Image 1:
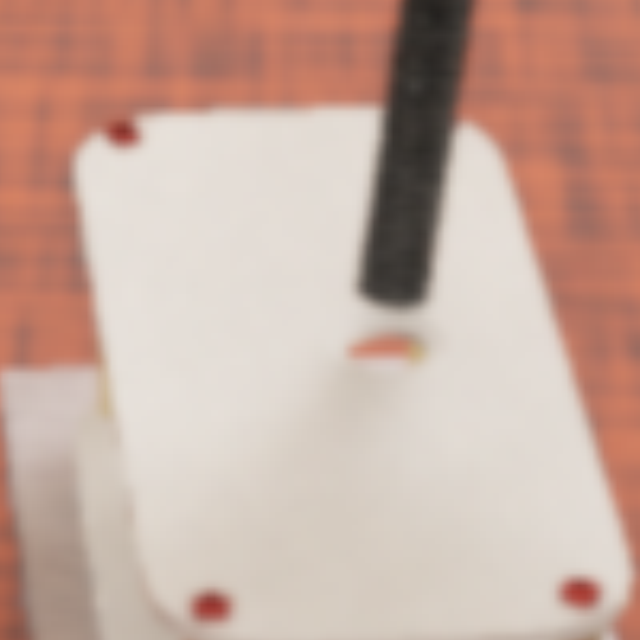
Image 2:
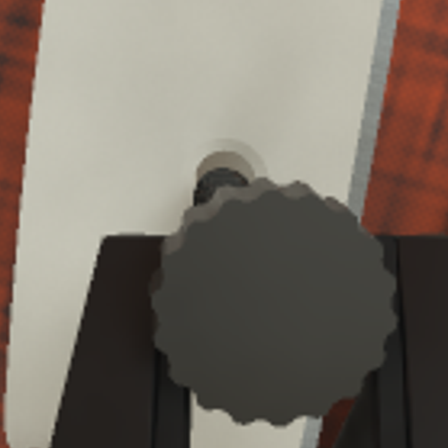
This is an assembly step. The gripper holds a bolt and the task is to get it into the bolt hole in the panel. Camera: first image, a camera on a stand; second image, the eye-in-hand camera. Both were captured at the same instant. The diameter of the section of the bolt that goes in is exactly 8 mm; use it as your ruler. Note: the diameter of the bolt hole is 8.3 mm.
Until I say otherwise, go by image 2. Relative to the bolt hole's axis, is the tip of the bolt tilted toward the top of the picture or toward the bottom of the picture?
Down
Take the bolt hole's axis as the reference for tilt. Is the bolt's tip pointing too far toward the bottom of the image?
Yes
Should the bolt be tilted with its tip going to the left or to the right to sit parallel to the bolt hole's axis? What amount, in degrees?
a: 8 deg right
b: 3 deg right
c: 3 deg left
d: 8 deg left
a
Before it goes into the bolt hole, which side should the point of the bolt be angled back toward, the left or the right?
It should be angled back toward the right.
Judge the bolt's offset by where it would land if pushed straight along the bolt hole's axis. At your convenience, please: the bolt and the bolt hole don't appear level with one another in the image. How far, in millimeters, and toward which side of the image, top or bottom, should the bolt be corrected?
Toward the top, 0.7 mm
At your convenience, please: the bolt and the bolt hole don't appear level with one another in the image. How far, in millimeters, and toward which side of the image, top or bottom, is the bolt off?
Toward the bottom, 0.7 mm
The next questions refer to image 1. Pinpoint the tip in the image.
(391, 296)
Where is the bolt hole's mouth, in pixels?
(387, 340)
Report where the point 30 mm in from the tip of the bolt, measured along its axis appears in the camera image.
(435, 12)
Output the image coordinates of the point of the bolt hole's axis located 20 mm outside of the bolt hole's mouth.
(393, 159)
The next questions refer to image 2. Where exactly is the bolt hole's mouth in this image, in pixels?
(224, 182)
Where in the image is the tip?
(222, 196)
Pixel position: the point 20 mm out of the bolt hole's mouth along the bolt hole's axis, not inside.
(214, 220)
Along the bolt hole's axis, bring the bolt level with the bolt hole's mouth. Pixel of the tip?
(224, 187)
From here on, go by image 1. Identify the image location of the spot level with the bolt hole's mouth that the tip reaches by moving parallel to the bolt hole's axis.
(389, 343)
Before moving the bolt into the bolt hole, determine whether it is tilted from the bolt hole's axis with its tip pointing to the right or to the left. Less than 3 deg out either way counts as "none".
Left
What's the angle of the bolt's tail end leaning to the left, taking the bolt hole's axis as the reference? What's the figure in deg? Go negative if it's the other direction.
-6
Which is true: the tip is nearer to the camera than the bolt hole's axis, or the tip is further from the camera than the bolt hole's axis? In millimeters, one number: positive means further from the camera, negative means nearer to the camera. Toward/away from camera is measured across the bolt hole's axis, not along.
-0.7
